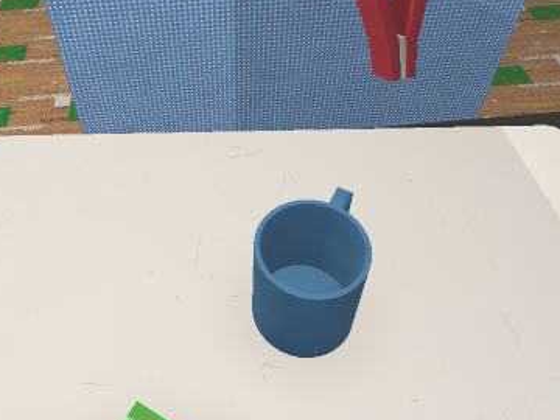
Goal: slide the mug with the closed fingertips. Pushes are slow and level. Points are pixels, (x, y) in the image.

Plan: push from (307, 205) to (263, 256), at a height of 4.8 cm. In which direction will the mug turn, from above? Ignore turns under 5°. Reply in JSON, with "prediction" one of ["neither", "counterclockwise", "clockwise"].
{"prediction": "counterclockwise"}
